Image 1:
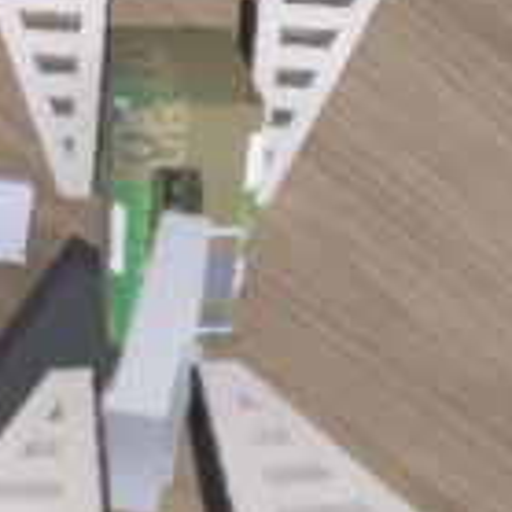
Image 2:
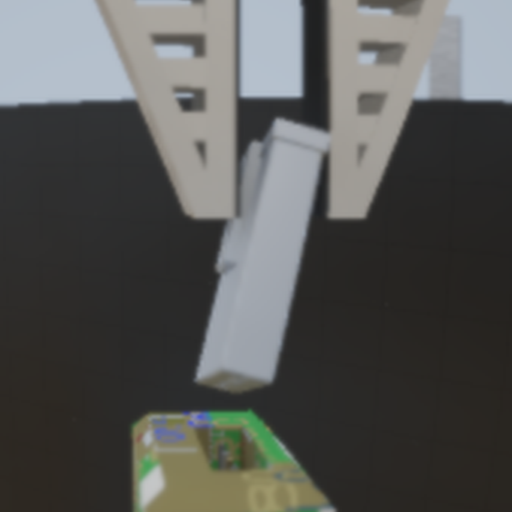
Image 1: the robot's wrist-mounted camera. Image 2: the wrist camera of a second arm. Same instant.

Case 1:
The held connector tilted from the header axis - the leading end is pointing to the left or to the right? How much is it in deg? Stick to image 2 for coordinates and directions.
Left, 13°
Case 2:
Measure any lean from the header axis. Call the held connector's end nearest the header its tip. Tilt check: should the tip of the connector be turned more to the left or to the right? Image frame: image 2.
right
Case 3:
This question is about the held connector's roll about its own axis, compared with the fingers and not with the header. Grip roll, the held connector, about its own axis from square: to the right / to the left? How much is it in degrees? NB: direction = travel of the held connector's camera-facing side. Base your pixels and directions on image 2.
0°
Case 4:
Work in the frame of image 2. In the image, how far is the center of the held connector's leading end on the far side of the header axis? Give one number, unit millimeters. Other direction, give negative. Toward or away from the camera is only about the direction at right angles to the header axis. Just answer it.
-0.2
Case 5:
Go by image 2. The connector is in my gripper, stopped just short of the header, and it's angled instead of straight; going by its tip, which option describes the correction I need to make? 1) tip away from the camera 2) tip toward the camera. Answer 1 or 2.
1
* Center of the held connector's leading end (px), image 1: (181, 267)
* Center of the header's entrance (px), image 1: (174, 236)
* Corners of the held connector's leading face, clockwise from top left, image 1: (162, 208), (211, 216), (198, 320), (154, 312)
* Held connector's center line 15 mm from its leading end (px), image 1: (155, 371)
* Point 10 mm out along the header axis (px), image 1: (184, 283)
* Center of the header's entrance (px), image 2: (229, 446)
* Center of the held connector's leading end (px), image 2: (229, 383)
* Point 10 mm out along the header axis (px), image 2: (230, 356)
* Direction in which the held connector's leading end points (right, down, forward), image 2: [-0.25, 0.95, -0.19]
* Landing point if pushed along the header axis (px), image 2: (229, 446)
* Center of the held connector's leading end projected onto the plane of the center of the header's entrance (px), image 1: (174, 234)
